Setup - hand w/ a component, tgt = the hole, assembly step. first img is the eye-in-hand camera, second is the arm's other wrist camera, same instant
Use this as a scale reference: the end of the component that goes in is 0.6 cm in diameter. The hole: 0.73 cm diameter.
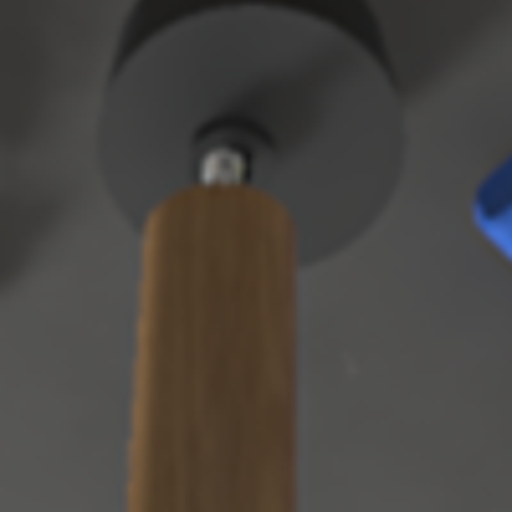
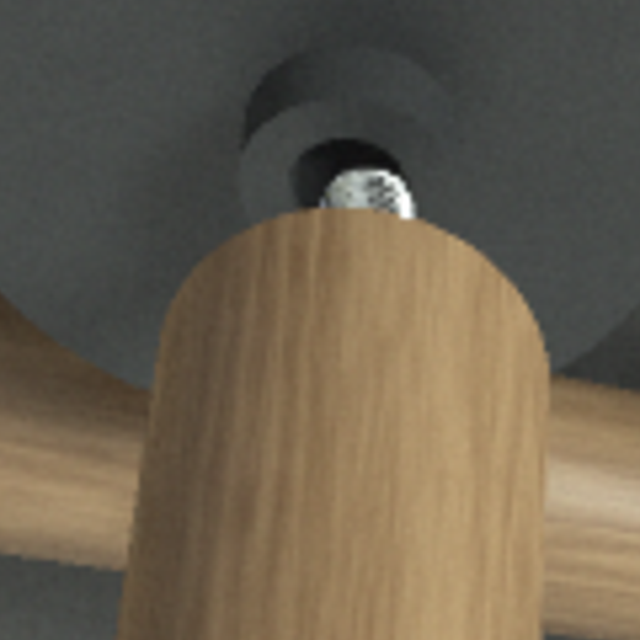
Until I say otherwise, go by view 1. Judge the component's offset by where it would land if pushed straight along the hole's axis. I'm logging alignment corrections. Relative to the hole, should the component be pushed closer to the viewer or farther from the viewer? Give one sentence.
It should be pushed farther from the viewer.
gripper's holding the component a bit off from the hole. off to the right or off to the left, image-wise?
to the left
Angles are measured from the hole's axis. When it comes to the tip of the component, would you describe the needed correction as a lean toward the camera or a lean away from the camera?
Away
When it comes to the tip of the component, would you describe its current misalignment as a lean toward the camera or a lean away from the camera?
Toward
